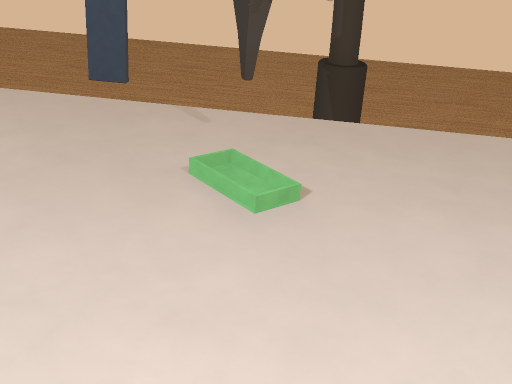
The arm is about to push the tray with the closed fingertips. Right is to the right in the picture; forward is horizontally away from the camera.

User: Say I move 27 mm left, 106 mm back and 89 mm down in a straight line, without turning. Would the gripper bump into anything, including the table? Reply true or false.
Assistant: true
